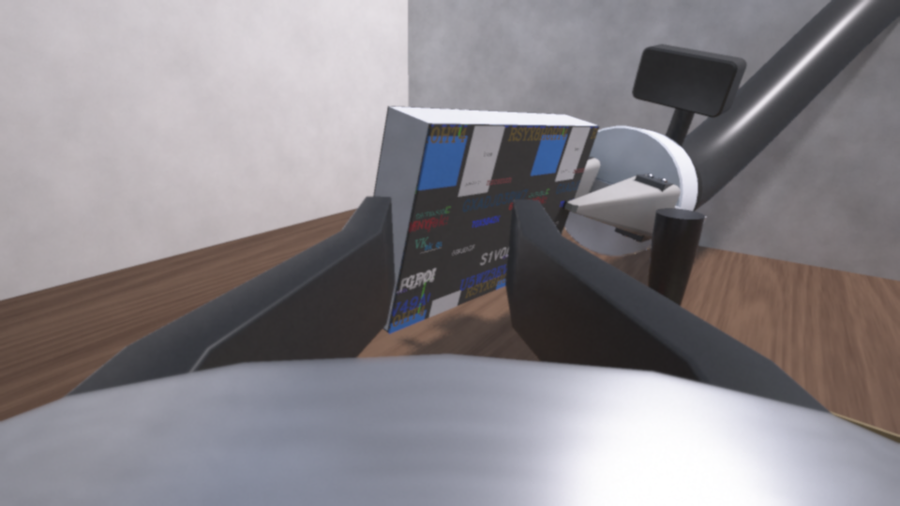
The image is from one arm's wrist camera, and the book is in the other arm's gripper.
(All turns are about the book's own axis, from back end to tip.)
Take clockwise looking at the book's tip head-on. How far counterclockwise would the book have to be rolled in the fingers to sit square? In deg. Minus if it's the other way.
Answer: 2
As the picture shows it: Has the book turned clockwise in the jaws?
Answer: Yes
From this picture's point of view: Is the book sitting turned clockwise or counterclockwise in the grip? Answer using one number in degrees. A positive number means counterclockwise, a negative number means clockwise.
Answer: -2
